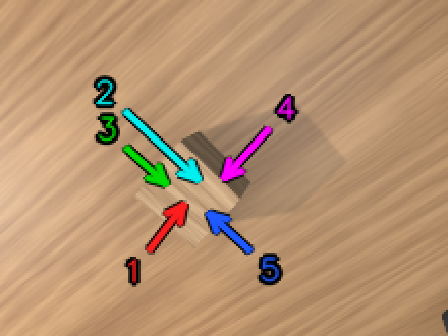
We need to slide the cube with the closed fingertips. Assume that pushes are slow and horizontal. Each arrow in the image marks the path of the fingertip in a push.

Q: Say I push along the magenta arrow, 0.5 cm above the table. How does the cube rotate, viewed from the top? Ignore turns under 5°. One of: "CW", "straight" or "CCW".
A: CW
